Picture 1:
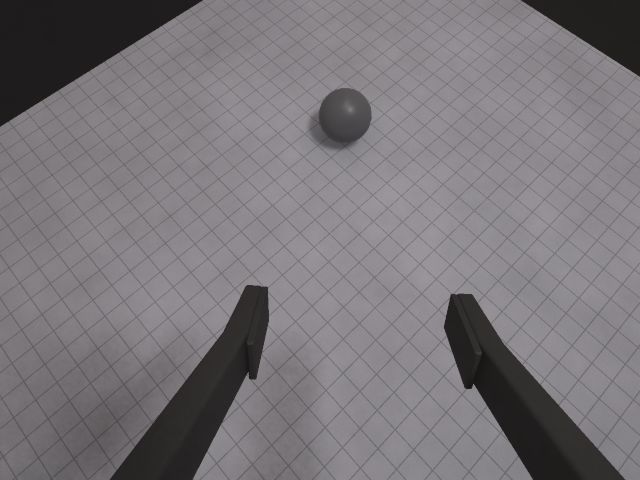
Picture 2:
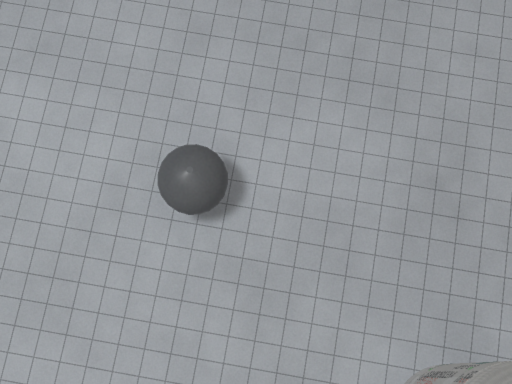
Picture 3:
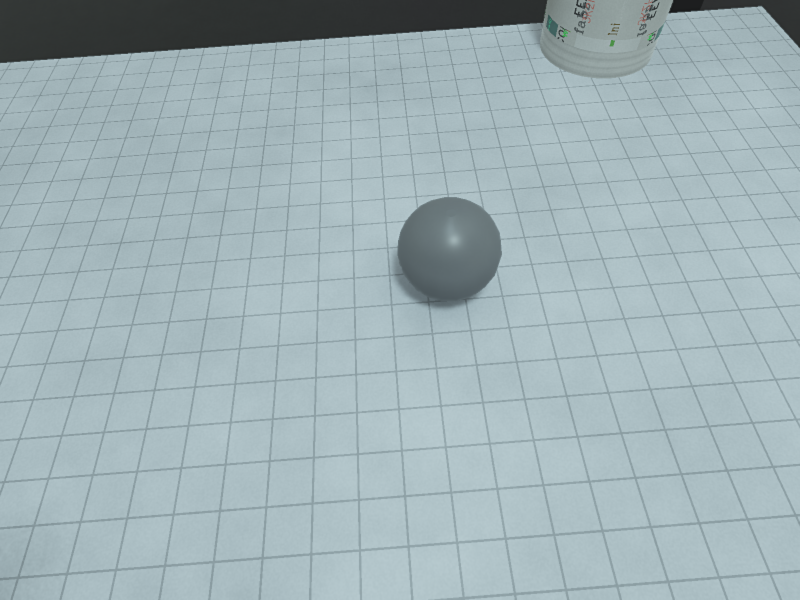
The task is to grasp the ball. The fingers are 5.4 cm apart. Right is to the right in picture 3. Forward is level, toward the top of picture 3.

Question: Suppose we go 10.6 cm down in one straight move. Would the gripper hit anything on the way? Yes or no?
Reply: No
